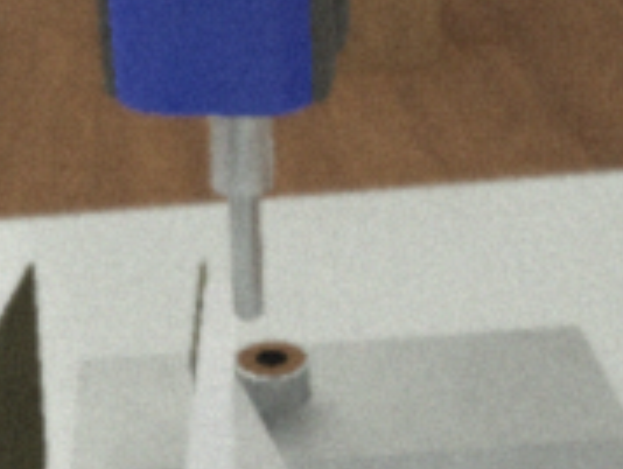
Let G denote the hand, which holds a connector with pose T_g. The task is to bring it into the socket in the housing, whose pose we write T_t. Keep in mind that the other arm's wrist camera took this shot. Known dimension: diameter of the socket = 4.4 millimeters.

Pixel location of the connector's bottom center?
(248, 315)

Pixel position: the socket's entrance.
(271, 358)

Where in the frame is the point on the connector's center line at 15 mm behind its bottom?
(244, 207)

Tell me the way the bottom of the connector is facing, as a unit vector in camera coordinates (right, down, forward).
[0.04, 0.85, 0.52]

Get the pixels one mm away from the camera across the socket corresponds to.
3.9

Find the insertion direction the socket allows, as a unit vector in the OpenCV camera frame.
[0.04, 0.85, 0.52]

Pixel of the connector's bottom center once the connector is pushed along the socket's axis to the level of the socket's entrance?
(251, 363)

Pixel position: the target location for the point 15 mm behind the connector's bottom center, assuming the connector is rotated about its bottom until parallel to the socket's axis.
(244, 207)

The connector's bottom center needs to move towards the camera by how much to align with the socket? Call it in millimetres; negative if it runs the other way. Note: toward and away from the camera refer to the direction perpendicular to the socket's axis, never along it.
-1.0
